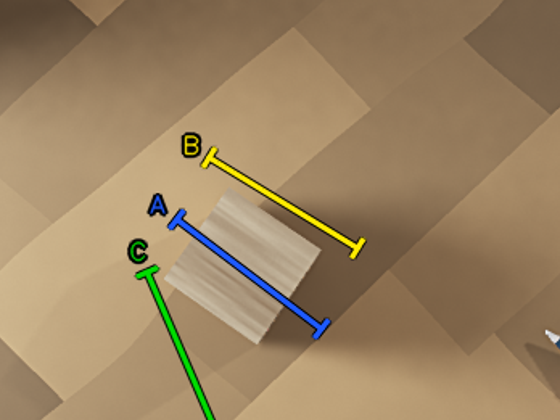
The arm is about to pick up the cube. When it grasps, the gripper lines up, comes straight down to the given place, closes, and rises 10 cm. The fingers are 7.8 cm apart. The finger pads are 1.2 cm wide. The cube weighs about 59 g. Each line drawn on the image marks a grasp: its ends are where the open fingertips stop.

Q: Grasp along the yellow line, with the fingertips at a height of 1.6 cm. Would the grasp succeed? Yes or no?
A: No
